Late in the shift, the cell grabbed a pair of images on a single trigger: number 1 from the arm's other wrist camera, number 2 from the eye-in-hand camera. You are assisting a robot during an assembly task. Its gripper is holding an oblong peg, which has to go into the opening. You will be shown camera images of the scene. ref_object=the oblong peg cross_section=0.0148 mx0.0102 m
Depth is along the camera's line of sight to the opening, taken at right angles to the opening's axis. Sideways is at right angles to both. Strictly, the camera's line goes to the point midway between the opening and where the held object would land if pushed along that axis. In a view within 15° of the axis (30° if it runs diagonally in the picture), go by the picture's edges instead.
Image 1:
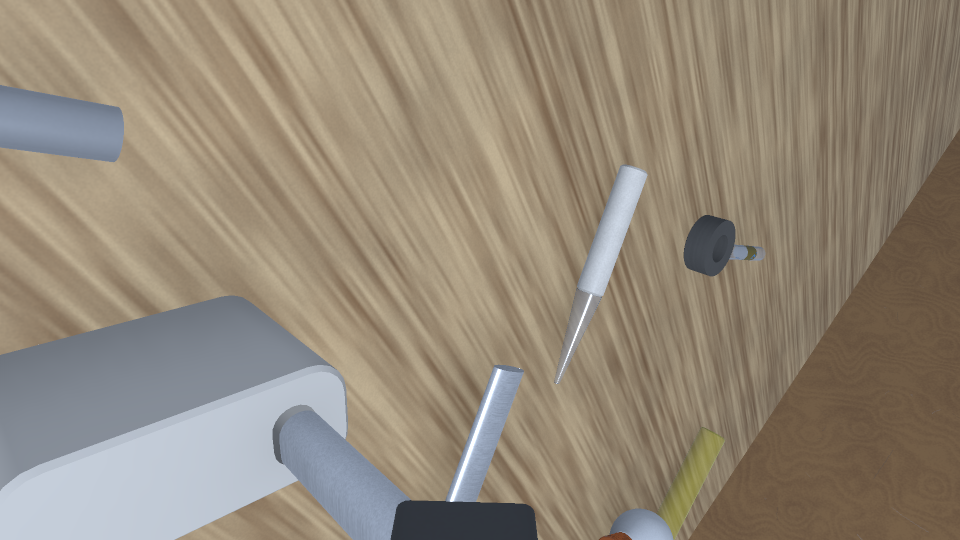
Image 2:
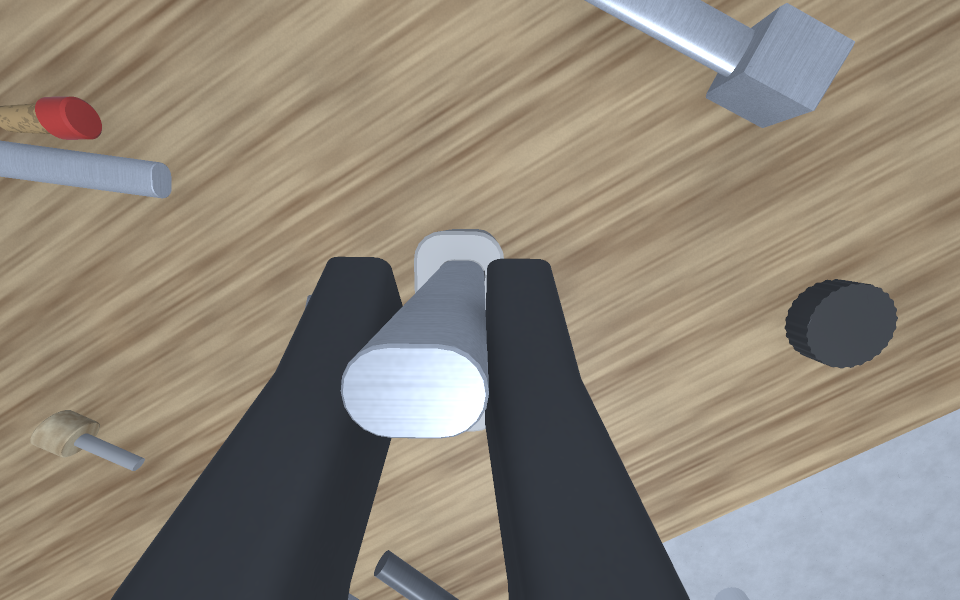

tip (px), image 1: (300, 438)
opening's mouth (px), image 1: (295, 435)
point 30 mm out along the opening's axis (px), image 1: (368, 507)
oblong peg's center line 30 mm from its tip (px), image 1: (374, 513)
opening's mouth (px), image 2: (461, 276)
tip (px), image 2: (461, 276)
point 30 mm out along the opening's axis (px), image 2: (454, 293)
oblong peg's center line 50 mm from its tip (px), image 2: (445, 315)
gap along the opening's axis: 2 mm
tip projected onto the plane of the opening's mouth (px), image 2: (461, 275)
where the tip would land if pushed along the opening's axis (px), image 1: (296, 434)
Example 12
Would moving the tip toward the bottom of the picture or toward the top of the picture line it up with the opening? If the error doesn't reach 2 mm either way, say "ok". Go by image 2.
ok
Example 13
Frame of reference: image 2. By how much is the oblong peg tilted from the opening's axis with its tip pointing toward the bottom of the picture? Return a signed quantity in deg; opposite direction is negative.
0
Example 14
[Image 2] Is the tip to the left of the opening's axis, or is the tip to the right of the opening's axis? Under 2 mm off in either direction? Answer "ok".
ok
